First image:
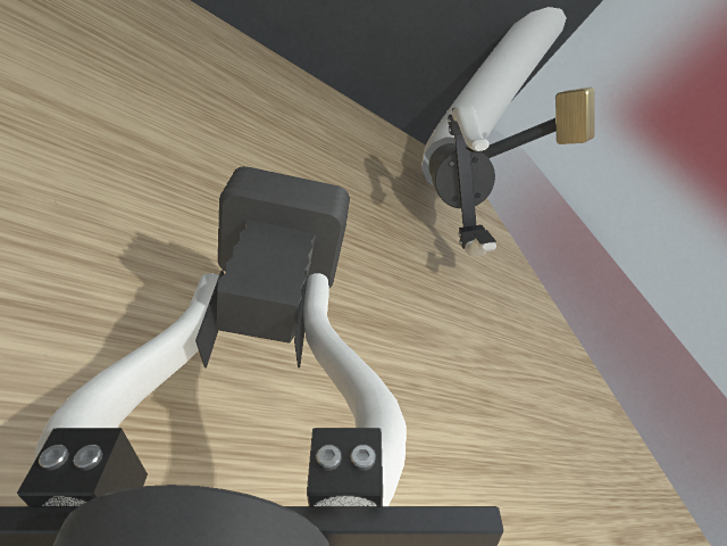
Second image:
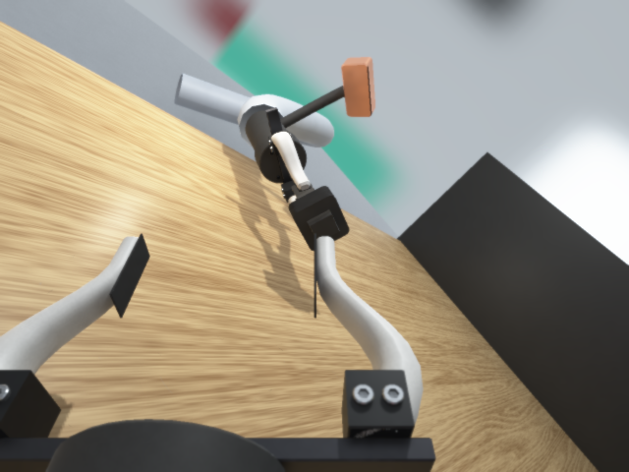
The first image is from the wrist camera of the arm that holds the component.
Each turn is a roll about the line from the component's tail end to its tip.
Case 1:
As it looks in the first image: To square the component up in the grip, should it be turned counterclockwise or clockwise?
Counterclockwise

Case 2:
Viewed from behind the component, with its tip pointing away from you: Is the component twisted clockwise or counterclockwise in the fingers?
Clockwise

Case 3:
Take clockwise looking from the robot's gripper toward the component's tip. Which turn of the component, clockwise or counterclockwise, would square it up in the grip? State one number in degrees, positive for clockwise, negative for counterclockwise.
-12

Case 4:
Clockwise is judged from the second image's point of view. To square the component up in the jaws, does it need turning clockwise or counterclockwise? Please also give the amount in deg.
Clockwise, 12°
